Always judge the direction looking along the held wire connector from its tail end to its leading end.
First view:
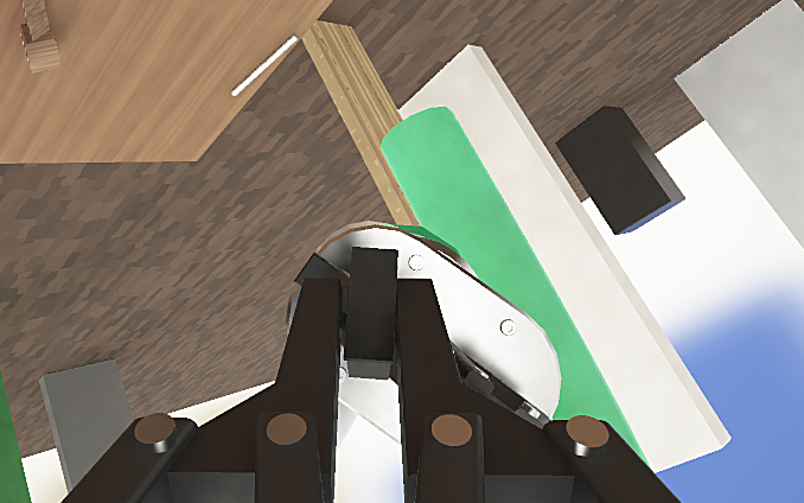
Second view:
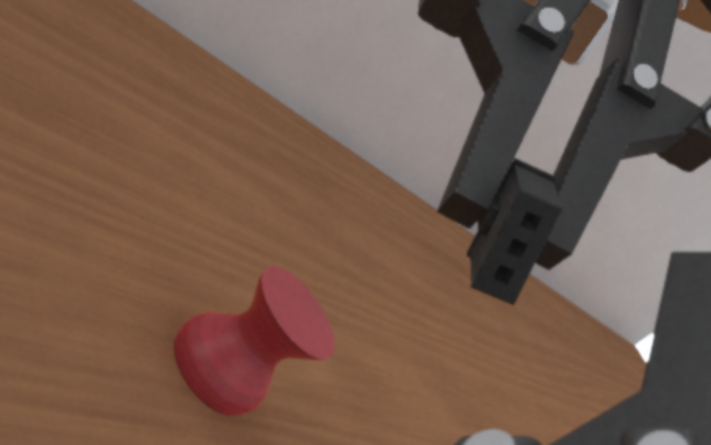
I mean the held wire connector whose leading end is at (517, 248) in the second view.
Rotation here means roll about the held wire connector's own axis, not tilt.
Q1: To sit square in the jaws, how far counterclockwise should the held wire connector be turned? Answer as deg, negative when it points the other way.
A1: 4.2
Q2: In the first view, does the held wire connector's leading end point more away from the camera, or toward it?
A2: away
